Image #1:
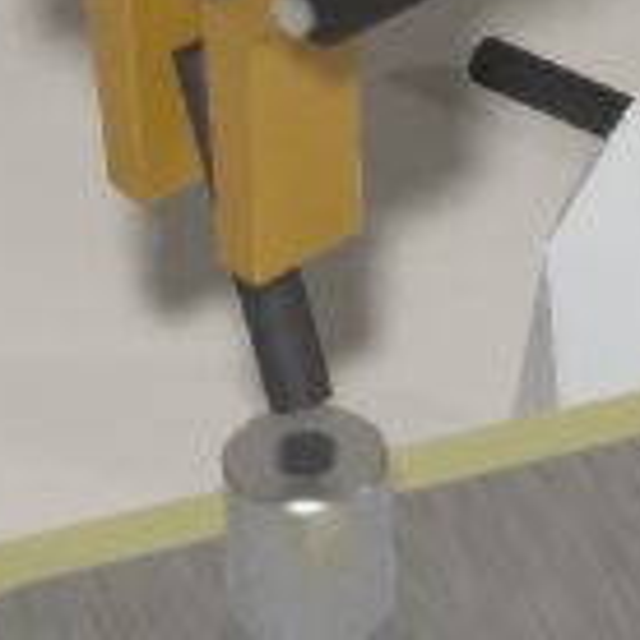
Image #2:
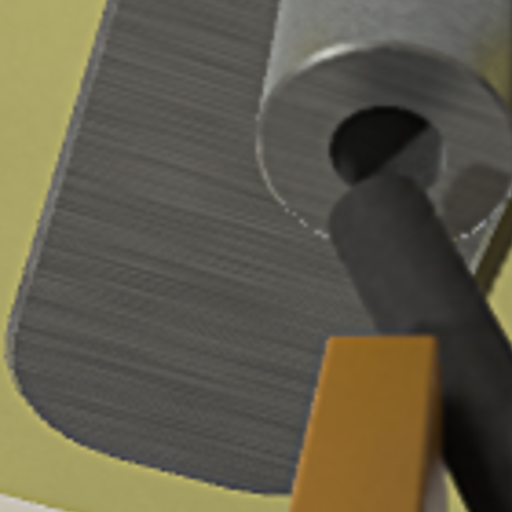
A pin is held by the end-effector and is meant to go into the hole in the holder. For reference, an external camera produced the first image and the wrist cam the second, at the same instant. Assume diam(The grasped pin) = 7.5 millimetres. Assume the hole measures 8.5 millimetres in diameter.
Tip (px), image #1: (301,400)
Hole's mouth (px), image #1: (305,453)
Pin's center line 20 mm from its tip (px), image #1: (256,236)
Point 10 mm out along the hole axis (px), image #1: (302,383)
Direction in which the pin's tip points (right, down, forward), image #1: [0.25, 0.96, 0.15]
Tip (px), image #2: (378,217)
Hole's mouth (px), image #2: (388,153)
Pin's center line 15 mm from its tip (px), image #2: (452,356)
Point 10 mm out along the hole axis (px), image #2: (377,241)
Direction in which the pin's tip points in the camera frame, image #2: [-0.39, -0.63, 0.68]
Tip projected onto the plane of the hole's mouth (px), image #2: (386,150)
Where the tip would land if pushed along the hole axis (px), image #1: (304,454)
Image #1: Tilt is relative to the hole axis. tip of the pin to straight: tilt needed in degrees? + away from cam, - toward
+20°
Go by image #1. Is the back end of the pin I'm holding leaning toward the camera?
No.
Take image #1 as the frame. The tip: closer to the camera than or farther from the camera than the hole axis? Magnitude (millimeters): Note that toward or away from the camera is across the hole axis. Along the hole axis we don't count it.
0 mm
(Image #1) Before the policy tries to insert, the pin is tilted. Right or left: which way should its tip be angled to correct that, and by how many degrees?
Left, 12 degrees
